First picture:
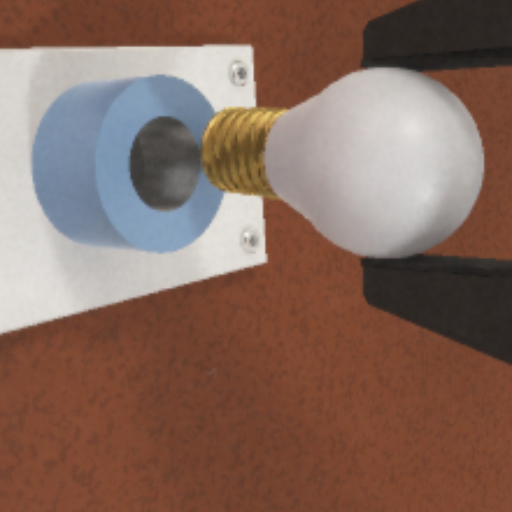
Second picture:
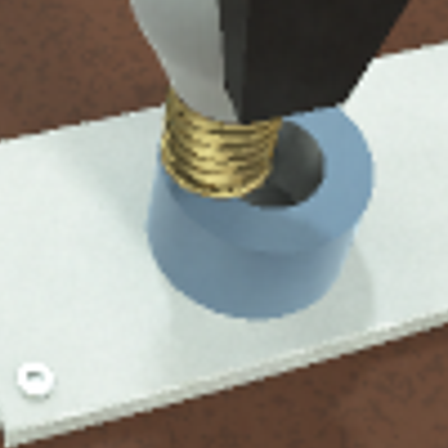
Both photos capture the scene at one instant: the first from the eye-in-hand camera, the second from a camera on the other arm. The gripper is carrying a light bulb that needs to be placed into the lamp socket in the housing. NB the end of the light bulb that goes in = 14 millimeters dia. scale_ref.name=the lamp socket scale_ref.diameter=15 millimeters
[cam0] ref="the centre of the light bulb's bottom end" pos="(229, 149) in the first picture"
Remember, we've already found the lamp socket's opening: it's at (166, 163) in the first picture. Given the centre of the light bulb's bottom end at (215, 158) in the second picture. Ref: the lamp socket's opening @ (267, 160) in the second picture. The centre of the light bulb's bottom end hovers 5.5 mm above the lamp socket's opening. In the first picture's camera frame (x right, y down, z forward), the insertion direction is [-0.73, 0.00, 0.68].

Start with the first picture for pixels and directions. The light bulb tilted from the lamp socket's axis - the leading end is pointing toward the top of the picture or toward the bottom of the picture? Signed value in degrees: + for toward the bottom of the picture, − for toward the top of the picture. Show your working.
Leading end at (229, 149)
30 mm back along its center line: (384, 162)
If it were straight, that would be at (385, 147)
The difference has a component of 15.5 px toward the bottom of the picture
At about 7.26 px/mm, that's 15.5 / 7.26 = 2.1 mm
Its tail end leans asin(2.1 / 30) = 4° that way, so its leading end points toward the top of the picture
So: -4

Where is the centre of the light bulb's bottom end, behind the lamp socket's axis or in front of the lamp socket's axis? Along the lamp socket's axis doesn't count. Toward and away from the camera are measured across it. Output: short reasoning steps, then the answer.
The first picture: leading end at (229, 149), lamp socket at (166, 163)
The second picture: leading end at (215, 158), lamp socket at (267, 160)
Let g be the gap along the axis, d the offset away from the first picture's camera, and s the offset downward in the first picture
s ≈ -2.2 mm
In the first picture it looks 10.1 mm out along the axis: 0.67 g + 0.74 d + 0.01 s = 10.1
In the second picture it looks -1.5 mm out along the axis: 0.62 g - 0.4 d + 0.68 s = -1.5
Solving: g = 5.6 mm, d = 8.6 mm
So: Behind

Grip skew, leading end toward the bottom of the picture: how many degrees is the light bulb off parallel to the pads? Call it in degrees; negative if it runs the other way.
-4

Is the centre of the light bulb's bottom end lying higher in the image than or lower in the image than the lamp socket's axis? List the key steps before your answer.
Leading end at (229, 149), lamp socket at (166, 163)
Gap along the axis ≈ 5.5 mm
Pushed straight in, it lands at (205, 149)
Its miss has a component of 13.8 px toward the top of the picture
Scale that way ≈ 6.23 px/mm
Offset = 13.8 / 6.23 = 2.2 mm
So: Higher

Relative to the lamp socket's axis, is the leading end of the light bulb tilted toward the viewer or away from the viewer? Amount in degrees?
0°
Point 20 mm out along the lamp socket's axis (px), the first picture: (260, 164)
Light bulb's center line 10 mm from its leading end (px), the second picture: (225, 101)
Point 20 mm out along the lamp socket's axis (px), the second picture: (296, 57)
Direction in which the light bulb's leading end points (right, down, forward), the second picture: [-0.01, 0.67, 0.75]
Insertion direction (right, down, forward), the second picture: [-0.02, 0.61, 0.79]
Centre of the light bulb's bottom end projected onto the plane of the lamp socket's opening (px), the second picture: (208, 184)

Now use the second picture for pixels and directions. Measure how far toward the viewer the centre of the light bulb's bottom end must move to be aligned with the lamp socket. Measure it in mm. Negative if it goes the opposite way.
-6.1

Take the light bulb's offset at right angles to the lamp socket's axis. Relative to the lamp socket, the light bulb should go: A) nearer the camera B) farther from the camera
B
